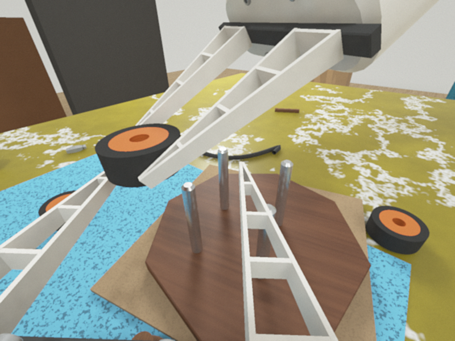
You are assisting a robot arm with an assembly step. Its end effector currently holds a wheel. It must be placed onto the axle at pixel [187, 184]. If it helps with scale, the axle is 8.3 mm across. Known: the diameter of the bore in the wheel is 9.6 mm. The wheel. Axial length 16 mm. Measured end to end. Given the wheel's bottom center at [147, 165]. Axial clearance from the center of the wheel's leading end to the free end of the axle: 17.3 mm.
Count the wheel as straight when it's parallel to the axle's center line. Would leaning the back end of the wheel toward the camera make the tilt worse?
No
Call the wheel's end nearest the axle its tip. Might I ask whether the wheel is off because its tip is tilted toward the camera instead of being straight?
Yes
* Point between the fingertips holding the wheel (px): [135, 161]
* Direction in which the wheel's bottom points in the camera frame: [0.06, 0.84, 0.54]
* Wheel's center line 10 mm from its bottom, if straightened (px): [143, 149]
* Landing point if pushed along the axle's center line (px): [154, 191]
